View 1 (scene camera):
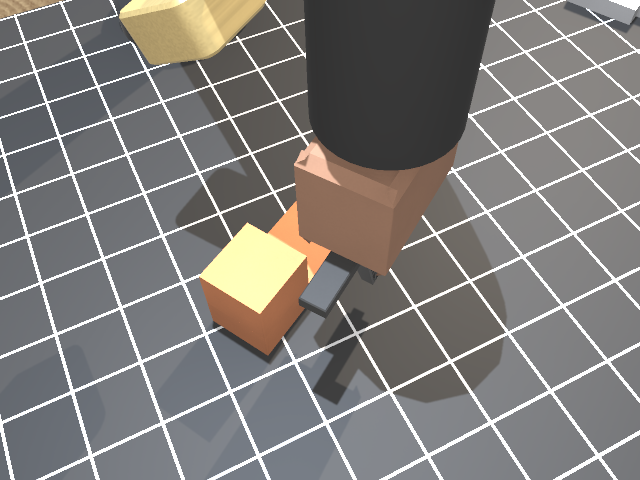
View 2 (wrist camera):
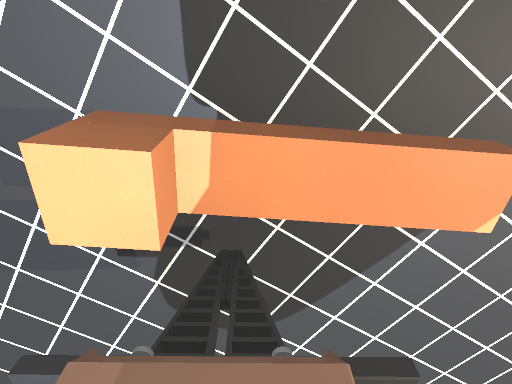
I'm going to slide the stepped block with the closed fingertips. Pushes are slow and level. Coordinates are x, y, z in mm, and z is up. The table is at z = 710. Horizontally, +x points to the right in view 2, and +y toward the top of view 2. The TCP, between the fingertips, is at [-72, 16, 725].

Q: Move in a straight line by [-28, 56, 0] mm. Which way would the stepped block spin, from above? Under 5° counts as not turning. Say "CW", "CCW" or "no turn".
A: CW
